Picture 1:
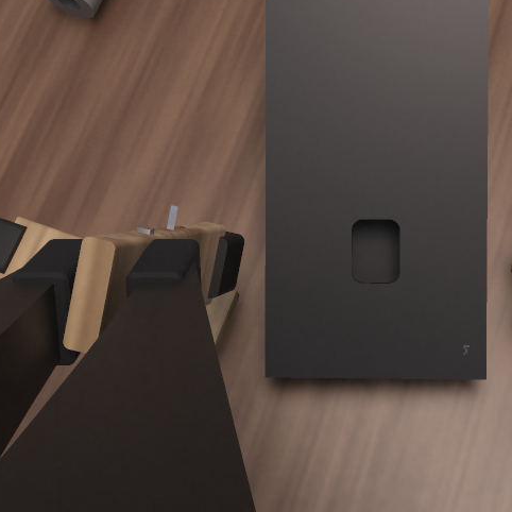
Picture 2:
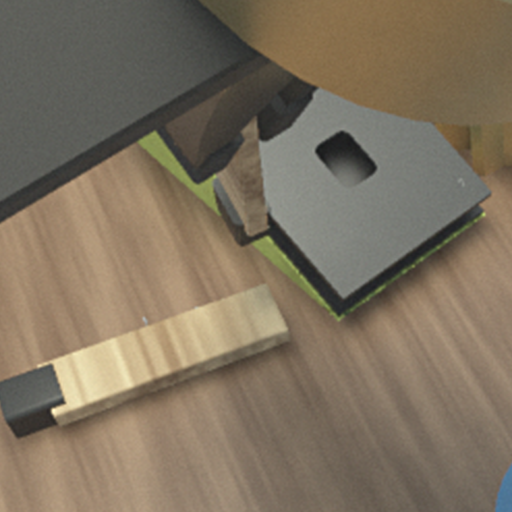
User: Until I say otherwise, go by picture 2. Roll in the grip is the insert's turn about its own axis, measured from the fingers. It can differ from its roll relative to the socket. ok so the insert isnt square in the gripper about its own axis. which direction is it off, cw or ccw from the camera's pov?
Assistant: cw
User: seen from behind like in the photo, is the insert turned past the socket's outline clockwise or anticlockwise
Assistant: clockwise
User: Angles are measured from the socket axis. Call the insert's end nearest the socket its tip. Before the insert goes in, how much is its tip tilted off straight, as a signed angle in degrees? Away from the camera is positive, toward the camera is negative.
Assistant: +4.6°
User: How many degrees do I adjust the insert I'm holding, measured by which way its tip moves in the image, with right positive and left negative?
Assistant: -4.2°
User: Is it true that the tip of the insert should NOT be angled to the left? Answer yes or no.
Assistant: no
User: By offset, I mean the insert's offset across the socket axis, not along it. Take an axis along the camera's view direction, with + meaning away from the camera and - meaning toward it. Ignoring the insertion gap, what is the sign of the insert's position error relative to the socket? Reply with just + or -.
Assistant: -
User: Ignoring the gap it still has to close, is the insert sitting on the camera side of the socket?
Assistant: Yes
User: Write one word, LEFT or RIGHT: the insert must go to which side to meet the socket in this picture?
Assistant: RIGHT
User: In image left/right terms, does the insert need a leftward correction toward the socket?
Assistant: No
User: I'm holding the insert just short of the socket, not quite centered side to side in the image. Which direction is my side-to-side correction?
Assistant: Rightward.
